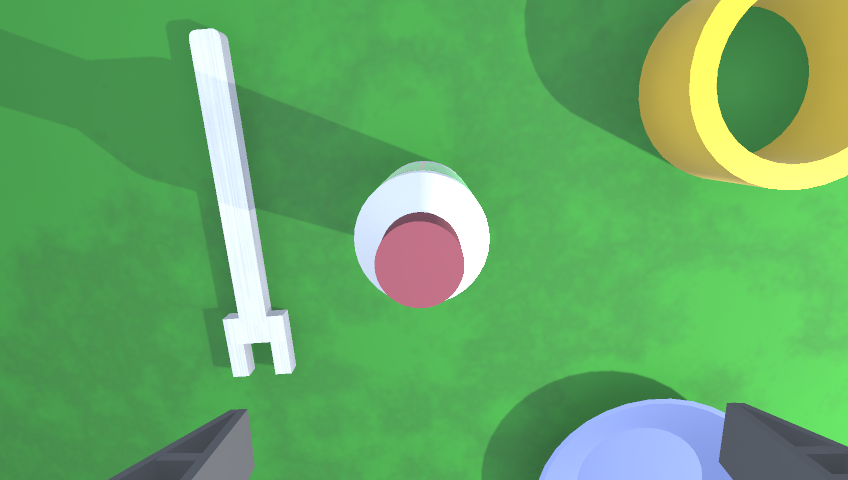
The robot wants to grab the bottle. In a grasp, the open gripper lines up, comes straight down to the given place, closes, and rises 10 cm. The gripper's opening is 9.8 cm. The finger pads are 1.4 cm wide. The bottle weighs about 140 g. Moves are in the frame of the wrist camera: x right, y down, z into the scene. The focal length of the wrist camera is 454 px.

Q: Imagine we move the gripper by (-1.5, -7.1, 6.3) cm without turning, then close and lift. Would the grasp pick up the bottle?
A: No
